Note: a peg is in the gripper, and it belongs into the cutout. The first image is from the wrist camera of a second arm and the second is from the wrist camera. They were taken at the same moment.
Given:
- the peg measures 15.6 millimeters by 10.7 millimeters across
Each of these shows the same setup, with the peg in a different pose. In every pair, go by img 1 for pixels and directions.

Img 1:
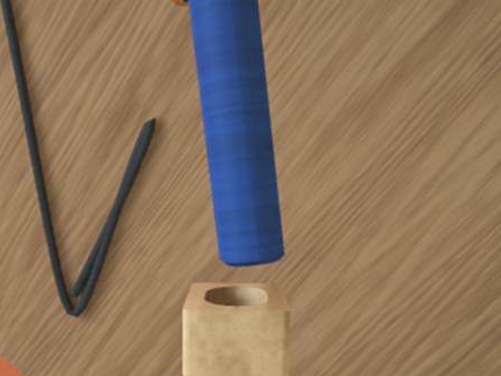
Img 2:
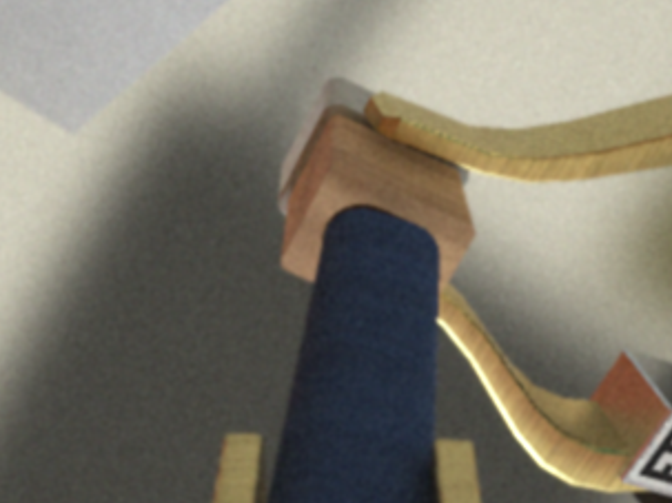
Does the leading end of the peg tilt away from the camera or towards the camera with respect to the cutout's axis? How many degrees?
towards, 2°

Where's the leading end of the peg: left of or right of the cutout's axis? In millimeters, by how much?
right, 2.6 mm

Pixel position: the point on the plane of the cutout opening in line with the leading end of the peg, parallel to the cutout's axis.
(251, 294)

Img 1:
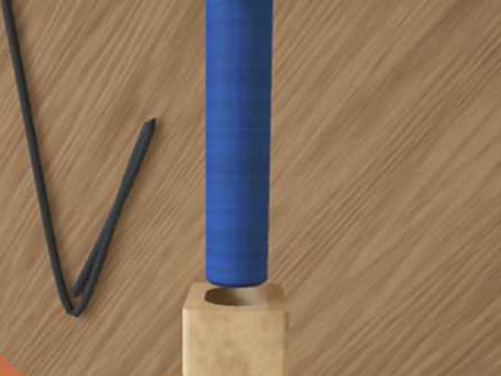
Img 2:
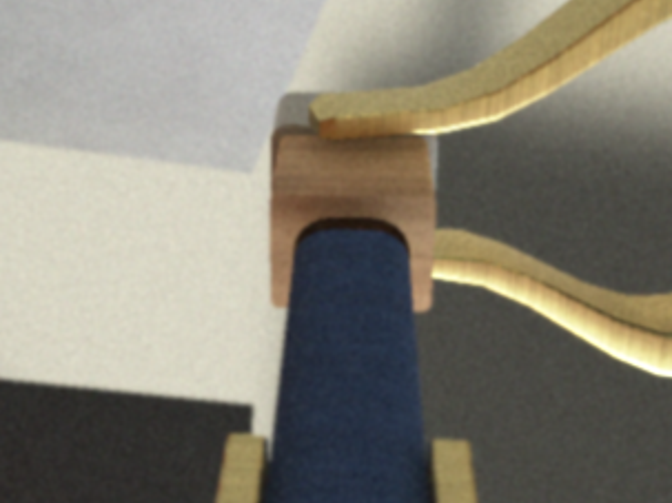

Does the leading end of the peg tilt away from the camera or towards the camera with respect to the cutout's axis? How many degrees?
0°

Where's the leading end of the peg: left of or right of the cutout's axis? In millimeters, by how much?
0.0 mm

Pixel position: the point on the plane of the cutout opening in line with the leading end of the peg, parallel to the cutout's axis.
(236, 295)

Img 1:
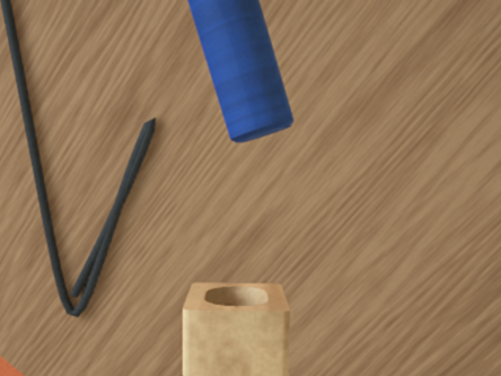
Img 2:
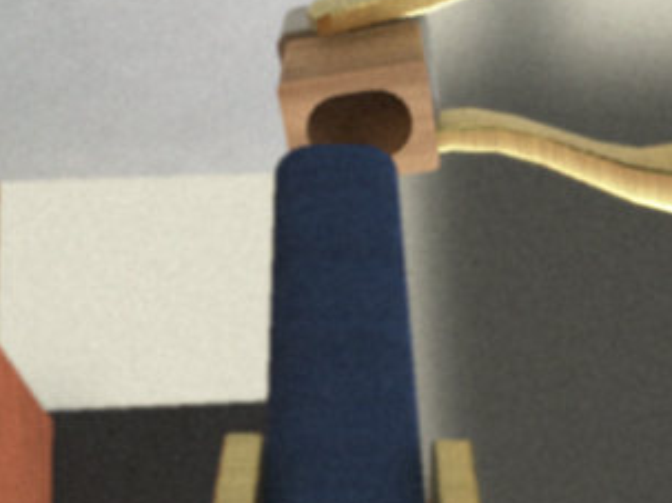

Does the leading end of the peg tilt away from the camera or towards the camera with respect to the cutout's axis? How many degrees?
towards, 1°

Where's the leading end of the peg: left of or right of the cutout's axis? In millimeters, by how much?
right, 4.4 mm

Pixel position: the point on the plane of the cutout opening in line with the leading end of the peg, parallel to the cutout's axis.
(261, 293)

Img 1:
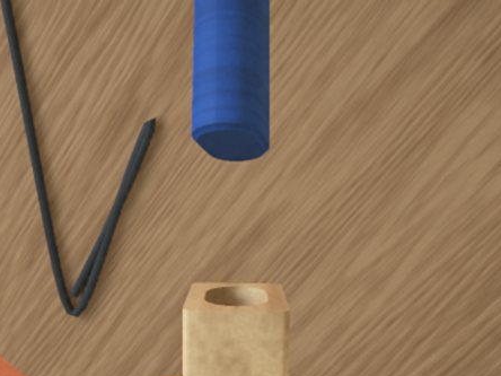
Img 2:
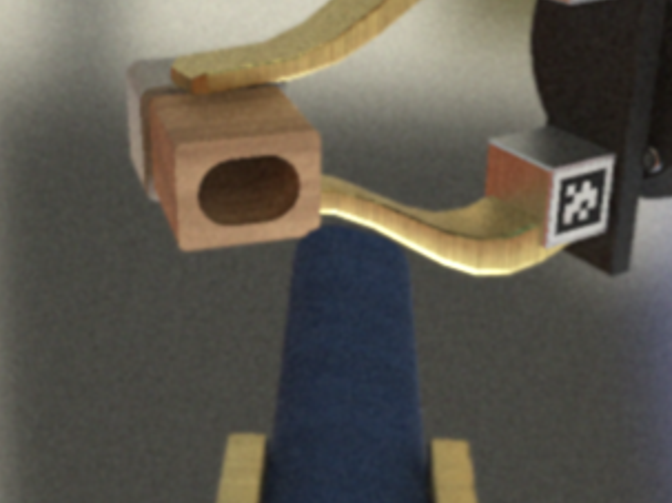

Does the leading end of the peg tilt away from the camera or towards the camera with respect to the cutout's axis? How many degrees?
towards, 19°

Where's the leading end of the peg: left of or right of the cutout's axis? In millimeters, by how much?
left, 1.0 mm

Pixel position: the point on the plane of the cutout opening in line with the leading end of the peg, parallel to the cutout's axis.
(230, 305)

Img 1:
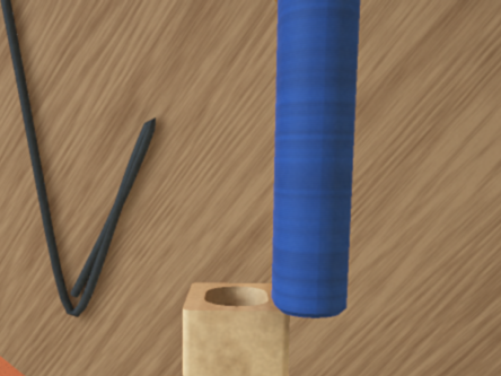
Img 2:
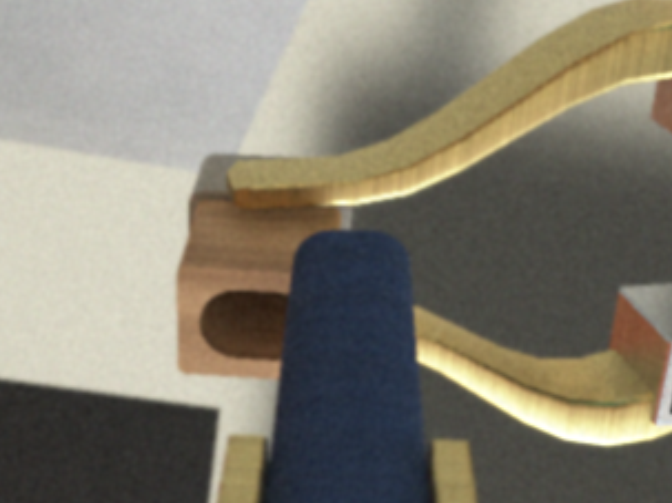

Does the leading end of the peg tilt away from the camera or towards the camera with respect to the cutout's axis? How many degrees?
0°

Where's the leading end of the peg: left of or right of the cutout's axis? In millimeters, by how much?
right, 11.7 mm

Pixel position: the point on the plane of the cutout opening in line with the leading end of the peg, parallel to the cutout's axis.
(307, 314)

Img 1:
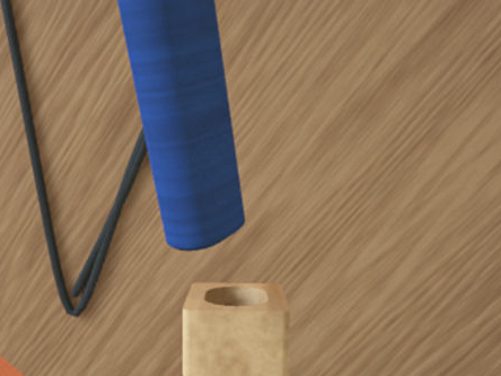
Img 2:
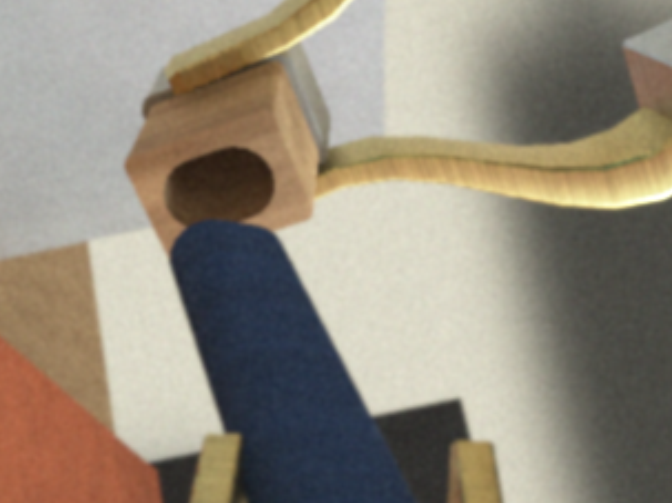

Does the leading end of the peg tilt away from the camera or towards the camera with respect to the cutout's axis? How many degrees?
away, 15°

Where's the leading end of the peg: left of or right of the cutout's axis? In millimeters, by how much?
left, 5.2 mm

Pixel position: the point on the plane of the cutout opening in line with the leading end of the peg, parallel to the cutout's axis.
(206, 295)
